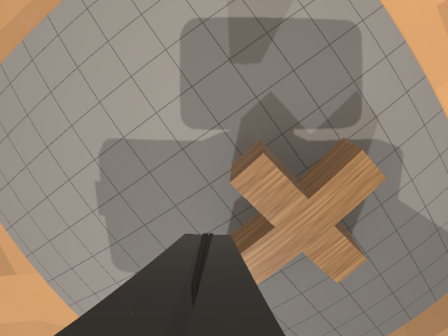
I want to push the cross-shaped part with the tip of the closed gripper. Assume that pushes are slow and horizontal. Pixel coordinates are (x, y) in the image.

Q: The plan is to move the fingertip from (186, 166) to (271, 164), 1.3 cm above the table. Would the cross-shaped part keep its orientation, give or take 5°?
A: No
